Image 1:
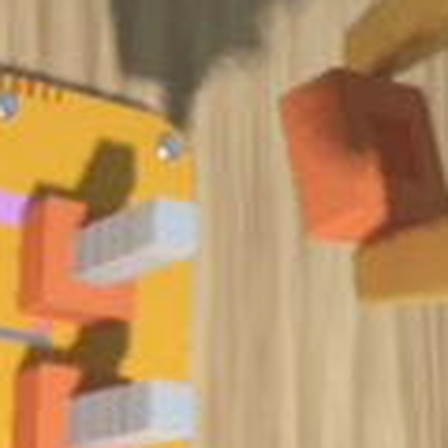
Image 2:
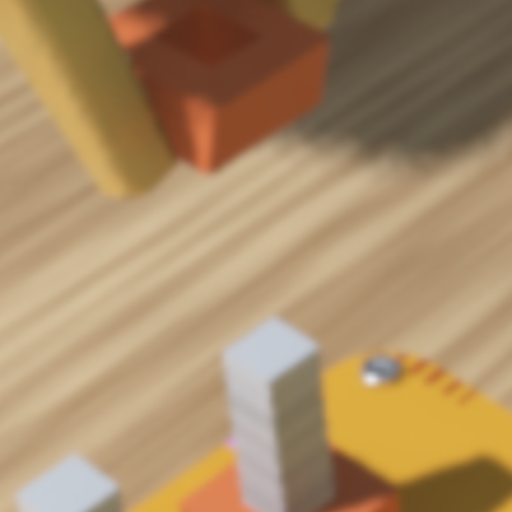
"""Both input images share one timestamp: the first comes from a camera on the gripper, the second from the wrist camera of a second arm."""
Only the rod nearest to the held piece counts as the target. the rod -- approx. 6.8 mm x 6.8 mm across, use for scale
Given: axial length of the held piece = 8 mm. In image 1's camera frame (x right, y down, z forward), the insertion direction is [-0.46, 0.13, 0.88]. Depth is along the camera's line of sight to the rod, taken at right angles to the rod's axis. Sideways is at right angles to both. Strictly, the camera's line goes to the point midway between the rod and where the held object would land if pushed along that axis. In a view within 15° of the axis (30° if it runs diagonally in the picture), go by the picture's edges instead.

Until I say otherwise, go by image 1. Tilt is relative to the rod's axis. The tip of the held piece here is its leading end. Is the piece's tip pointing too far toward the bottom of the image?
Yes

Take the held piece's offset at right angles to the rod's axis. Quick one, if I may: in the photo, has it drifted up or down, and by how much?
Down, 2.0 mm

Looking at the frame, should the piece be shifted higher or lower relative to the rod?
Higher

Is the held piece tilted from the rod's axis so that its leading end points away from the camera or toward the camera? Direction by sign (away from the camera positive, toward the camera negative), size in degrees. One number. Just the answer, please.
-10

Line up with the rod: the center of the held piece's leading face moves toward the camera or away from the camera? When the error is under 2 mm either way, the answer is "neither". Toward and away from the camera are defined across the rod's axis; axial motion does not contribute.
away

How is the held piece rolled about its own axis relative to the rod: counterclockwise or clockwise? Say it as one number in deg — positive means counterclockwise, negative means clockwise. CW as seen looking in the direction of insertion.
9

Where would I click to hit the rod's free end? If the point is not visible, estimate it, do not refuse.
(176, 223)

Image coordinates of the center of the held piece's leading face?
(337, 175)

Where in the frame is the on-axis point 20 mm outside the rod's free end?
(276, 181)

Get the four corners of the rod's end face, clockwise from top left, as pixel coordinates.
(156, 194), (196, 204), (195, 252), (154, 243)

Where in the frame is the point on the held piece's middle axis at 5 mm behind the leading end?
(374, 157)

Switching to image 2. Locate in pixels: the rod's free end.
(271, 349)

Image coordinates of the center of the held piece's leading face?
(200, 103)

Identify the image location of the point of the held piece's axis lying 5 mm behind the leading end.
(204, 59)

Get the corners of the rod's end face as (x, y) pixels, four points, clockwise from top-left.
(222, 351), (273, 316), (319, 346), (268, 382)

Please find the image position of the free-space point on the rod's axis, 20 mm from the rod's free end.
(252, 194)

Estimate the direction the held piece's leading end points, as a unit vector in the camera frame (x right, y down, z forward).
[-0.18, 0.86, 0.48]

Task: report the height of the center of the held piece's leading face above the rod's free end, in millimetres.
32.1 mm

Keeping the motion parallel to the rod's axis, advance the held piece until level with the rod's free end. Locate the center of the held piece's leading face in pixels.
(233, 358)

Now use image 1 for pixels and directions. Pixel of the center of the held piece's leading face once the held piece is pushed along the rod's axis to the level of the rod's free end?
(164, 244)
